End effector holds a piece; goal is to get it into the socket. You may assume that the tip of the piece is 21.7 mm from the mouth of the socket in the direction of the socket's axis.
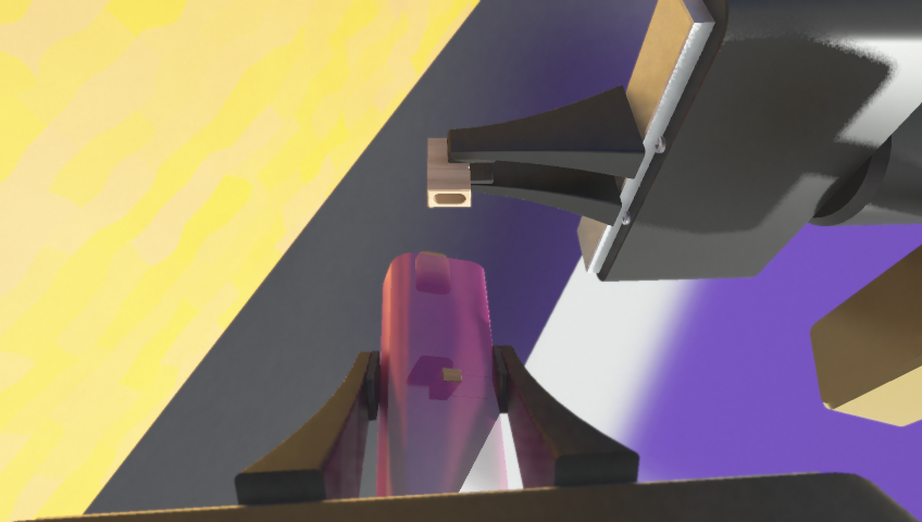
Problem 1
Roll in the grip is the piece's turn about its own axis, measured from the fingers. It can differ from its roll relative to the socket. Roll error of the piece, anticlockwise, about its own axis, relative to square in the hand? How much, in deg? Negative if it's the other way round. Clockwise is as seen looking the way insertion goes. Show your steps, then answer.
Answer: Across its tip, its midline runs from [418, 254] to [445, 258]
Square in the fingers, that would run from [418, 256] to [446, 255]
So it's rolled about 18° clockwise
=> -18
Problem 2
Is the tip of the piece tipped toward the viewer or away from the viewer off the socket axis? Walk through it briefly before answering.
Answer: If it were straight, the piece would be seen about 55° from end-on
It's seen about 52° from end-on
Its rear end leans 55 - 52 = 3° toward the viewer, so its tip points away from the viewer
=> Away
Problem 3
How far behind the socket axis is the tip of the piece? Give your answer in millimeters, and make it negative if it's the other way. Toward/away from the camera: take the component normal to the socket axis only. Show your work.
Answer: Tip at [432, 256], socket at [449, 199]
Gap along the axis ≈ 21.7 mm
Pushed straight in, it lands at [432, 199]
Its miss has a component of 0.2 px away from the viewer
Scale that way ≈ 2.11 px/mm
Offset = 0.2 / 2.11 = 0.1 mm
=> 0.1
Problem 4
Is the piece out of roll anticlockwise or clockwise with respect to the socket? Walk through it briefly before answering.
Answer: Across its tip, its midline runs from [418, 254] to [445, 258]
Matched to the socket, that would run from [418, 256] to [446, 255]
So it's rolled about 18° clockwise
=> Clockwise
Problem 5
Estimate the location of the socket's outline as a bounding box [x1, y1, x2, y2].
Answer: [432, 193, 465, 204]
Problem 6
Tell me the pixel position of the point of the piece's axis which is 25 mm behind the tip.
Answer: [435, 331]
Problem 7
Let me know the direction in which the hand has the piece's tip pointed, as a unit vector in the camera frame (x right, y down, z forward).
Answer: [-0.06, -0.80, 0.59]
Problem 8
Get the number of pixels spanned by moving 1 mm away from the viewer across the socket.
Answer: 2.1
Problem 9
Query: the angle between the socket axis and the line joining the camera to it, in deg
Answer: 49
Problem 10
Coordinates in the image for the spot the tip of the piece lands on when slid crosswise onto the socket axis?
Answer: [450, 255]
